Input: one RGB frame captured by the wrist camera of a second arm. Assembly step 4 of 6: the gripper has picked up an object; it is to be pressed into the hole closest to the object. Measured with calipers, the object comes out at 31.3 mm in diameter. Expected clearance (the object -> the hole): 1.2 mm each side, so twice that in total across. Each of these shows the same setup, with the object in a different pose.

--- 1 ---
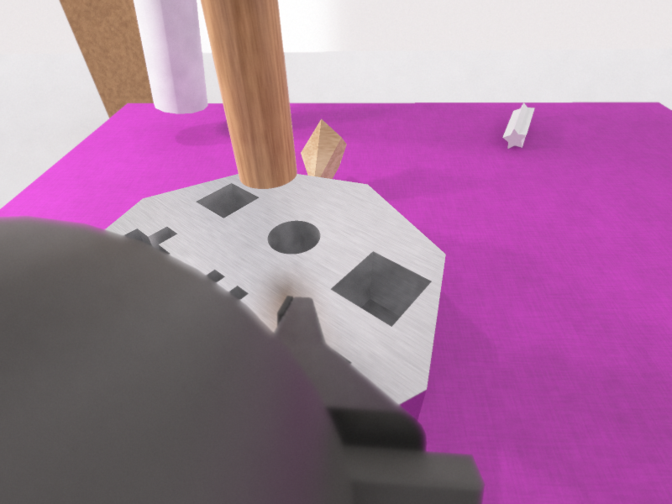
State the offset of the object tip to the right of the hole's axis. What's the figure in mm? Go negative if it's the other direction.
-10

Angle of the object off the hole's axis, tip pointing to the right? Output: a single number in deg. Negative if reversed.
1
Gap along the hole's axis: 48 mm

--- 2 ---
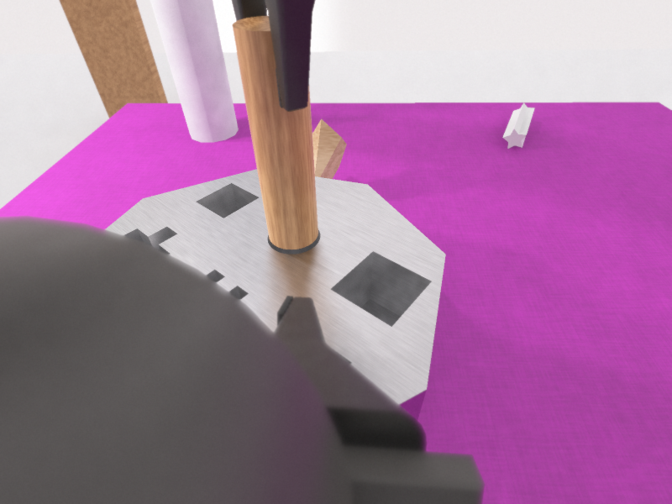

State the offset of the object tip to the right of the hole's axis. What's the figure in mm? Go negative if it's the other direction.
0

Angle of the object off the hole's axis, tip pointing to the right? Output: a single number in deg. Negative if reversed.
0
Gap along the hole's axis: 3 mm

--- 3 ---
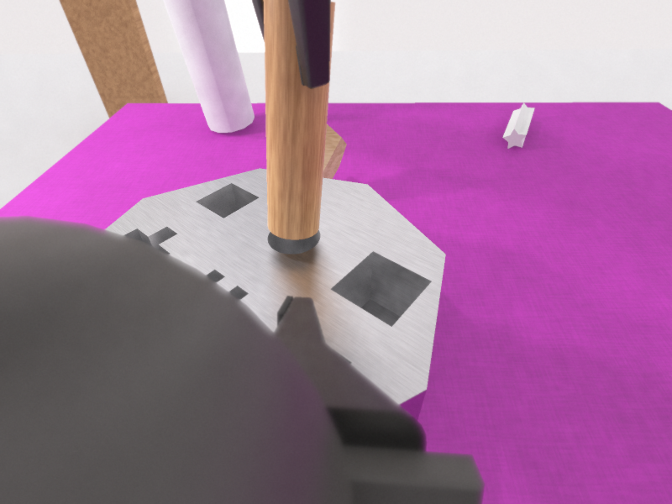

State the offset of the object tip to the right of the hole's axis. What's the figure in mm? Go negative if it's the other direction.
1

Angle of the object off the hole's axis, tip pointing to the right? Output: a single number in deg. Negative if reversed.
-7
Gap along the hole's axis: 11 mm

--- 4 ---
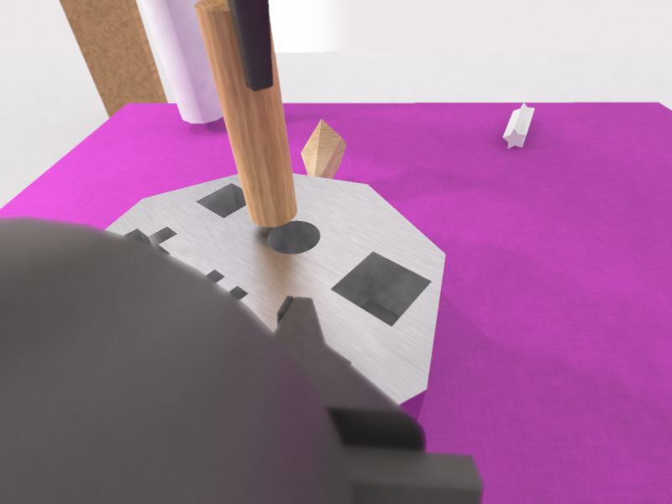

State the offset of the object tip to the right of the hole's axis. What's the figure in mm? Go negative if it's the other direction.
-11

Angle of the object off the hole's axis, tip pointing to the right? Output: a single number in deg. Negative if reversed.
2
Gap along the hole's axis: 10 mm

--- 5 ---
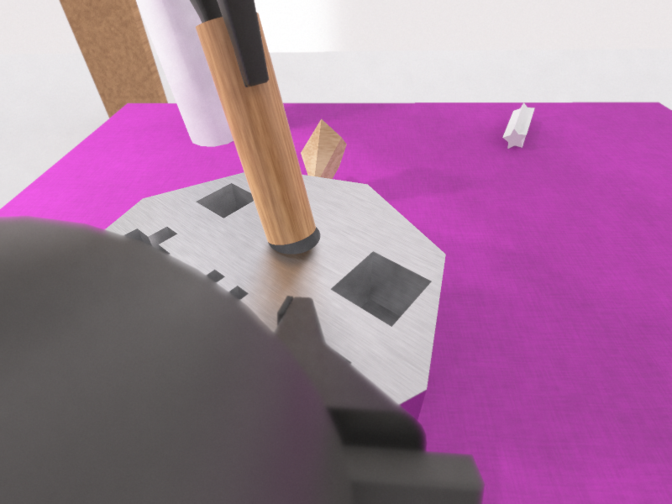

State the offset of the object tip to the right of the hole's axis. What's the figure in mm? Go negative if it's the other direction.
-1

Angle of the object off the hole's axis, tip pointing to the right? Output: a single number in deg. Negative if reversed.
9
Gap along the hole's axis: 5 mm

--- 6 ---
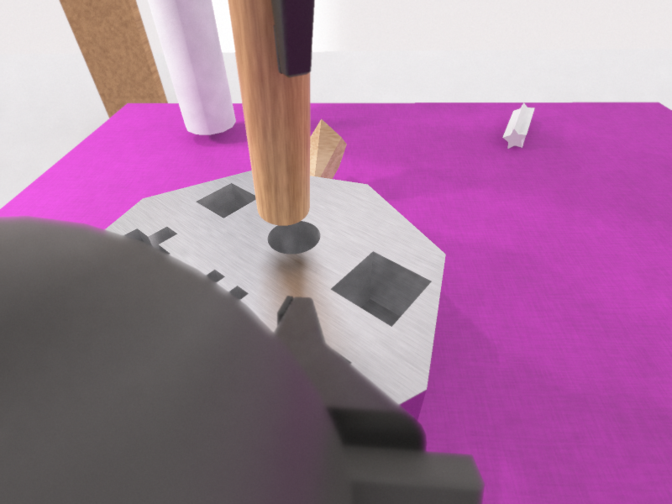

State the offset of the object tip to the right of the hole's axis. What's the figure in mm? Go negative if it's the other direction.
-4

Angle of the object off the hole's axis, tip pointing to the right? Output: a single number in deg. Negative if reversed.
-3
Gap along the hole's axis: 22 mm

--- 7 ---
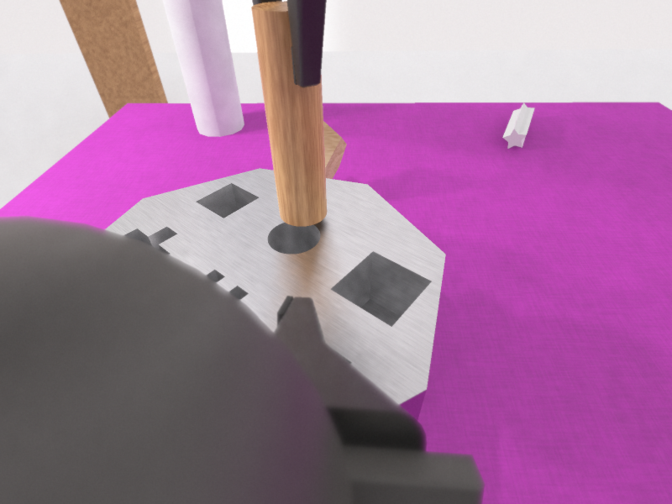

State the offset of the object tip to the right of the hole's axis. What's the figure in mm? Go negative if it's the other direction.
8

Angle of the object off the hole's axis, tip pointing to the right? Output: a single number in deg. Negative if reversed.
0
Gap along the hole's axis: 6 mm
